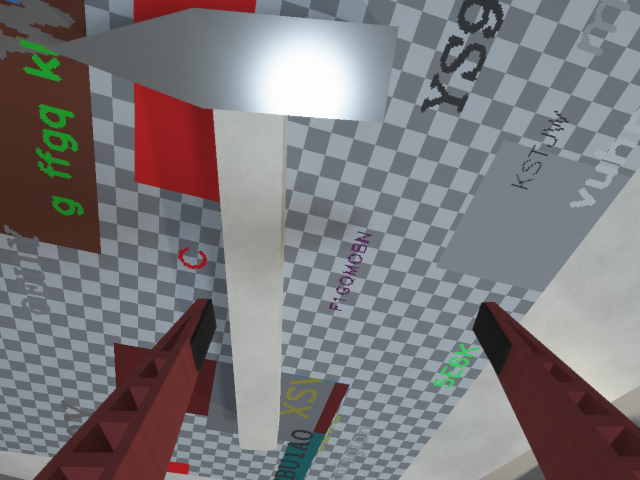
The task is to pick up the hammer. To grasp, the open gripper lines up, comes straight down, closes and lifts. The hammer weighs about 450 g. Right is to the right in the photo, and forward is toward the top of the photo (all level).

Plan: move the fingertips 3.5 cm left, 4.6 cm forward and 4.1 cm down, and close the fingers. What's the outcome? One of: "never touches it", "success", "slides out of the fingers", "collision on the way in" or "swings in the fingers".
success

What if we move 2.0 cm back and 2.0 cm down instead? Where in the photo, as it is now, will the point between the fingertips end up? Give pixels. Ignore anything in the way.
[340, 318]

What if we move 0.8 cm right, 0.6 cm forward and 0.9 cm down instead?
[367, 280]
